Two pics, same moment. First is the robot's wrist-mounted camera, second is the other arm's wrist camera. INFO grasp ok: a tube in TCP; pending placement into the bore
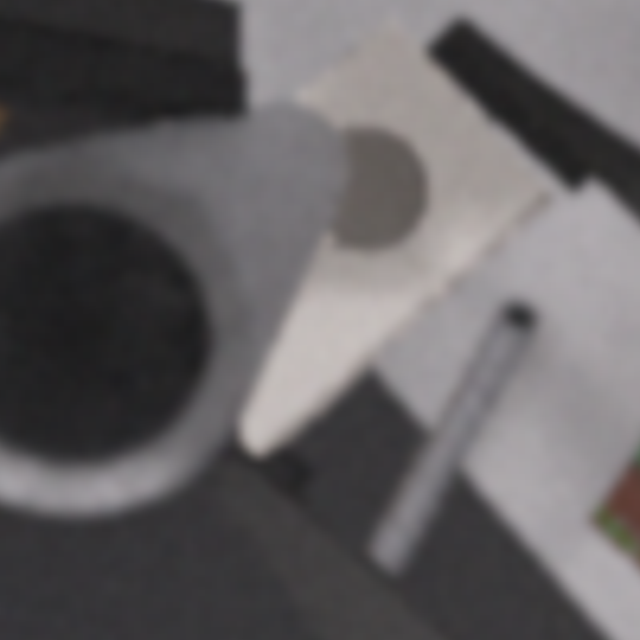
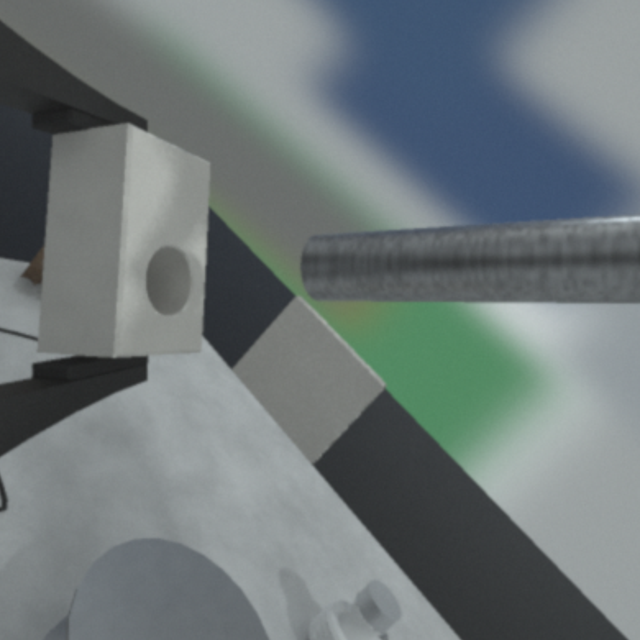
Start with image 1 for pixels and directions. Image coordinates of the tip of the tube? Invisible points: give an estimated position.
(281, 166)
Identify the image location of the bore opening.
(363, 188)
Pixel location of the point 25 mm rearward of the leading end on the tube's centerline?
(262, 182)
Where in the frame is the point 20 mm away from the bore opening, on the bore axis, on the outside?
(335, 176)
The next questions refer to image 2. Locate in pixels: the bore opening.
(171, 281)
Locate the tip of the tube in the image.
(318, 267)
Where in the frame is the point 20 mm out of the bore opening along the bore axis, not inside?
(278, 280)
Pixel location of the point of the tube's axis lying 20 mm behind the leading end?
(446, 264)
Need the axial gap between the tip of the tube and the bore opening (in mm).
25.4 mm
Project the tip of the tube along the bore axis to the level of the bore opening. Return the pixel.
(181, 269)
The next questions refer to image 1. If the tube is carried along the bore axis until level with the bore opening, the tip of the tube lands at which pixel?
(325, 182)
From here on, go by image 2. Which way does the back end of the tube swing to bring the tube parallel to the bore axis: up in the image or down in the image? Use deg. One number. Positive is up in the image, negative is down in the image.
-1
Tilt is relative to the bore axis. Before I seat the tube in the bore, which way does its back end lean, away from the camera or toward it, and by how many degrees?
Toward the camera, by 8 degrees.
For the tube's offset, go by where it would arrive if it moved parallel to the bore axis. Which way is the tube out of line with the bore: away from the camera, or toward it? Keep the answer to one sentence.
It is out of line away from the camera.
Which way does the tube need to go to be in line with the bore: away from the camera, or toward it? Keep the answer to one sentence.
It needs to go toward the camera.
